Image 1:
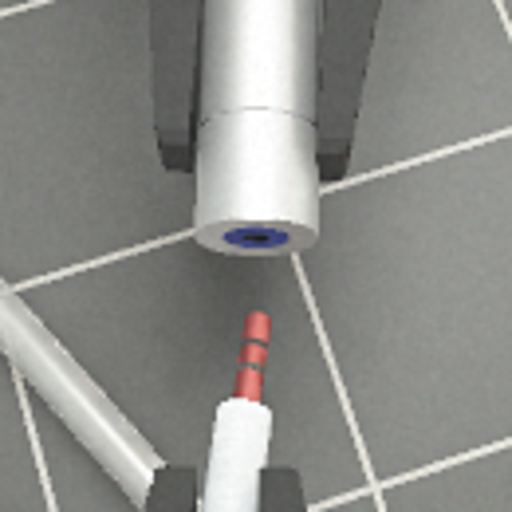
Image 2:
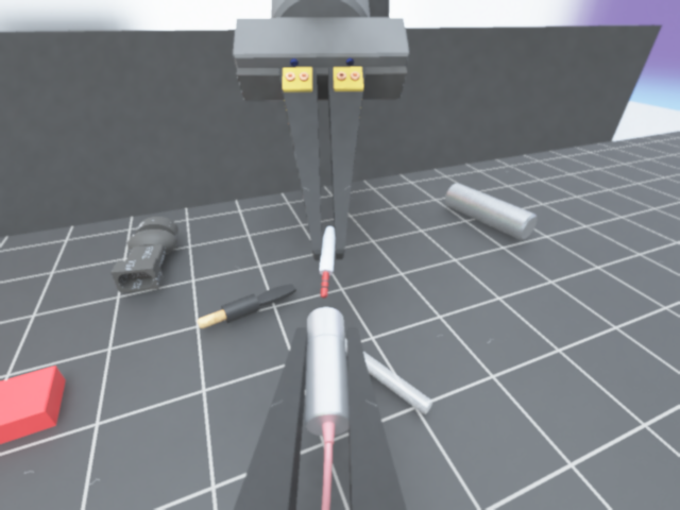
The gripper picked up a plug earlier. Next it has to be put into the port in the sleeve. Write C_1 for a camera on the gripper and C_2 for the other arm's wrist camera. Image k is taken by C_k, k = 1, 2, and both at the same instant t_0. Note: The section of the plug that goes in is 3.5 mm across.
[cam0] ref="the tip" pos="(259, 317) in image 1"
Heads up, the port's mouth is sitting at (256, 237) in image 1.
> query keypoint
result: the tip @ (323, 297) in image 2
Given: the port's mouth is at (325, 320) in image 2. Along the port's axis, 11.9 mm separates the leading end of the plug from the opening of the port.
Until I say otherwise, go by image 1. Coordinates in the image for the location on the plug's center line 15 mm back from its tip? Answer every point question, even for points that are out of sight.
(243, 420)

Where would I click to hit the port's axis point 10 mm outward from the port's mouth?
(255, 310)

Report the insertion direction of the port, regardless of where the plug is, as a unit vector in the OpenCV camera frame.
[0.01, -0.93, 0.35]

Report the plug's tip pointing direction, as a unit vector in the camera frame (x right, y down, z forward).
[0.12, -0.77, 0.62]

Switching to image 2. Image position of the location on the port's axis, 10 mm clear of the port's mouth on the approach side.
(325, 304)

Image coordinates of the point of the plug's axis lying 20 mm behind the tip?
(327, 262)

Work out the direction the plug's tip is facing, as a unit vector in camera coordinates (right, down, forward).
[-0.06, 0.81, -0.58]

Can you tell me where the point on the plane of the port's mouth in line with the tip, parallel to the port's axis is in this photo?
(324, 315)

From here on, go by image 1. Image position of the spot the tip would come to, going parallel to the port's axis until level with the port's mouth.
(260, 229)

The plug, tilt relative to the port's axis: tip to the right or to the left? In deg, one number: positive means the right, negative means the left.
7

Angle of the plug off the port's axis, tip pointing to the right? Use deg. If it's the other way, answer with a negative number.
7

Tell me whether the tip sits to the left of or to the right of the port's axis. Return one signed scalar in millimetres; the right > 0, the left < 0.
0.5

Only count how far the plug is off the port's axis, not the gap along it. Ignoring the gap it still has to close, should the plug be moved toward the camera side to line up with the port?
No

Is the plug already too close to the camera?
Yes

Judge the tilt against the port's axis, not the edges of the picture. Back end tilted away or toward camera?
toward
